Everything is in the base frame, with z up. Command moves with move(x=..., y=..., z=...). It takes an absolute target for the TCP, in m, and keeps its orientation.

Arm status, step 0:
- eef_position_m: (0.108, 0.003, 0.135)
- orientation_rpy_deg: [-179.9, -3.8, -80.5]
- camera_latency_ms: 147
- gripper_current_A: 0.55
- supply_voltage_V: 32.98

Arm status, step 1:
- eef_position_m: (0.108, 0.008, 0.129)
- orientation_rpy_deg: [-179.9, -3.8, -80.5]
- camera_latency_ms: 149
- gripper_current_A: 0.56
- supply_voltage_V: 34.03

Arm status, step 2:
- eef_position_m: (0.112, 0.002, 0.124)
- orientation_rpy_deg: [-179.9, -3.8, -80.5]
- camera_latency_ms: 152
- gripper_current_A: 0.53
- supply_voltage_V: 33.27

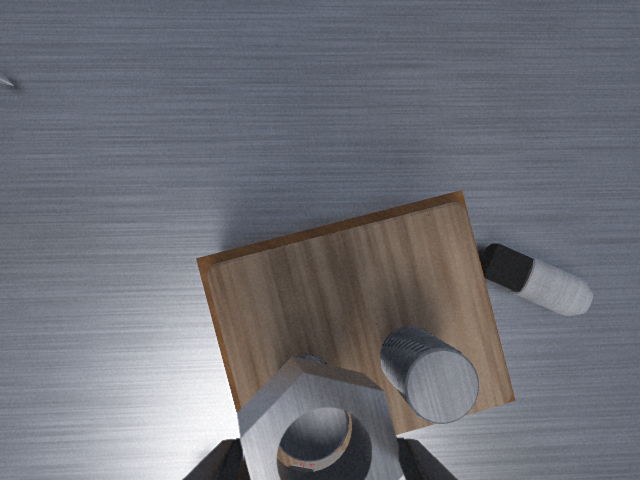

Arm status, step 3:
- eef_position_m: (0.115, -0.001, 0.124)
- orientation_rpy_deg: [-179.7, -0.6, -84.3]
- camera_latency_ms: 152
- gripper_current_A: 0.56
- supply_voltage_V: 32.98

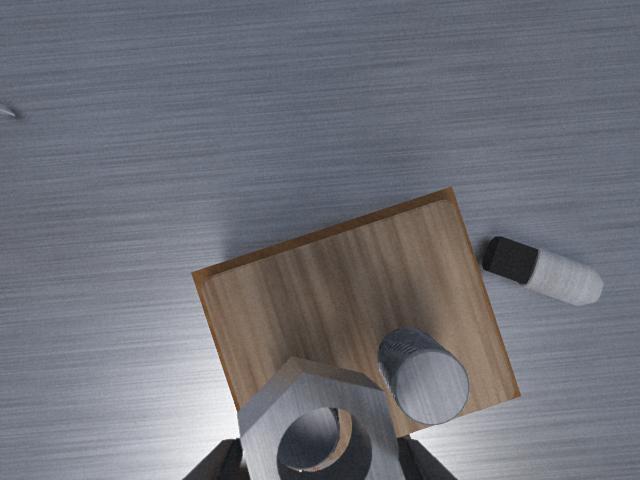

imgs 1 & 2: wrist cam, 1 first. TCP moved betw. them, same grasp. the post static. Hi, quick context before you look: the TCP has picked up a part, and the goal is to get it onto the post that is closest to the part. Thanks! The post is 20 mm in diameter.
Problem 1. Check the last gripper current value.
0.56 A

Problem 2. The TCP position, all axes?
(0.115, -0.001, 0.124)
